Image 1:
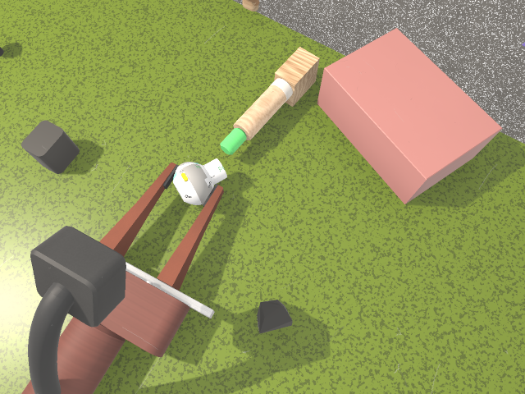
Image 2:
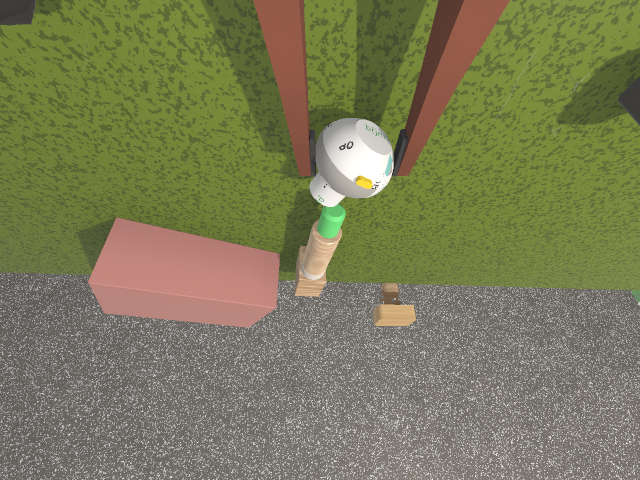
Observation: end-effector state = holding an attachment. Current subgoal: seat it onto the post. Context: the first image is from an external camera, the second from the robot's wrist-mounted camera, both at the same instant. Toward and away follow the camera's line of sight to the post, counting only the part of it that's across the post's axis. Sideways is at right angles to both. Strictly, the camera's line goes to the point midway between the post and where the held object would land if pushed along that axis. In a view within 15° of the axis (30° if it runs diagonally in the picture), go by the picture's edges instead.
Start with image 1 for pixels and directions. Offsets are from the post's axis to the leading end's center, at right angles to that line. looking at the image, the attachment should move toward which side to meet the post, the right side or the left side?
the left side
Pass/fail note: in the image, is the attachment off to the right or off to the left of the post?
Off to the right
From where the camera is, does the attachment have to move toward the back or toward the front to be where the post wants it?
back
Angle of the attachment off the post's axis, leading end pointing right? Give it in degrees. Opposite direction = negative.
18
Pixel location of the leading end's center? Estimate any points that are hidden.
[221, 167]
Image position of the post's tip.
[225, 150]
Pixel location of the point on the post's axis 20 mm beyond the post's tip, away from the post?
[210, 166]
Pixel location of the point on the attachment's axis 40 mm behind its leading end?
[180, 190]
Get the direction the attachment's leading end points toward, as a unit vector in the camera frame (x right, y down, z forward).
[0.84, -0.49, 0.21]
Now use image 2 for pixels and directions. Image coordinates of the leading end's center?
[324, 192]
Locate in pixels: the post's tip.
[334, 210]
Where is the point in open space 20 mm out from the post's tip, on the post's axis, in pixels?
[343, 187]
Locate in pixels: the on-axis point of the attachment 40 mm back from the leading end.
[371, 139]
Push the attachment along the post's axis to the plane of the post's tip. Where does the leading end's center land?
[319, 208]
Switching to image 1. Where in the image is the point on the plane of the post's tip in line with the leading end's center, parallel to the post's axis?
[232, 155]
